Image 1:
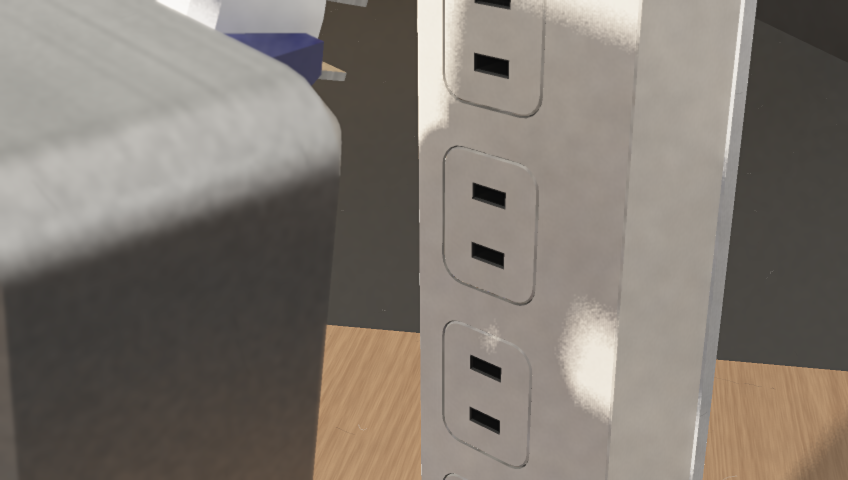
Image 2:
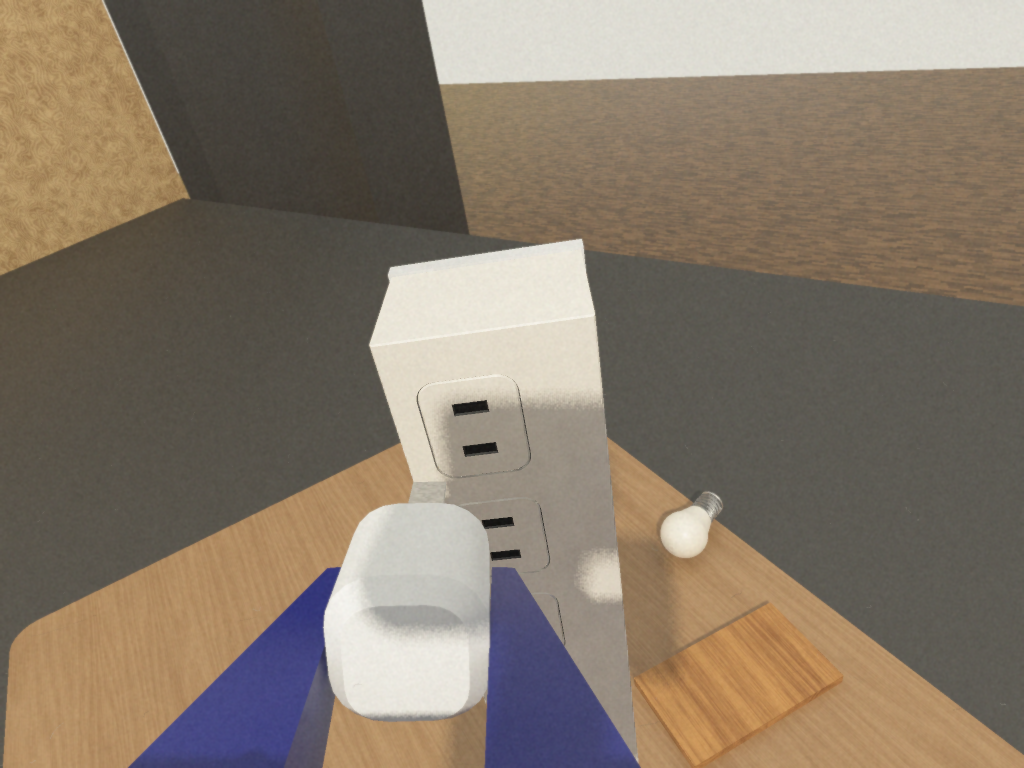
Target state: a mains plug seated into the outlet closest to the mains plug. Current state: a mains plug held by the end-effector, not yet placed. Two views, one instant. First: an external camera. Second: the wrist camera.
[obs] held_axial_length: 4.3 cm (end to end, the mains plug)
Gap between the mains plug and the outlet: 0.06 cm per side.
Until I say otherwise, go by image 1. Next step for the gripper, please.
Swing the mains plug's back end 14° toward the bottom of the picture and 10° away from the viewer, pivoting on its tip. Twist it 9° anticlockwise, as seen from its back end. Shift the mains plug 6 mm toward the bottom of the picture and 5 mm toward the viewer. Then push it straight in.
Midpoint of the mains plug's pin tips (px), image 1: (344, 34)
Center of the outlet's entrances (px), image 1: (491, 31)
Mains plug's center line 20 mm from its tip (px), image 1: (259, 22)
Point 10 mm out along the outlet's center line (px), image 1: (455, 42)
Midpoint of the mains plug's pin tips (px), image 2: (431, 513)
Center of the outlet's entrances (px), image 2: (475, 429)
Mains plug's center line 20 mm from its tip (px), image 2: (421, 571)
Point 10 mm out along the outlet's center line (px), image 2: (473, 457)
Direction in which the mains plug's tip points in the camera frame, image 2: [-0.03, -0.30, 0.95]
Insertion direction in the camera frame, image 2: [0.00, -0.57, 0.82]
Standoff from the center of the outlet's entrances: 30 mm
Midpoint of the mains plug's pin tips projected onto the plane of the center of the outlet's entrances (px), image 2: (443, 419)
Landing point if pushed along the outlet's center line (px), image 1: (463, 3)
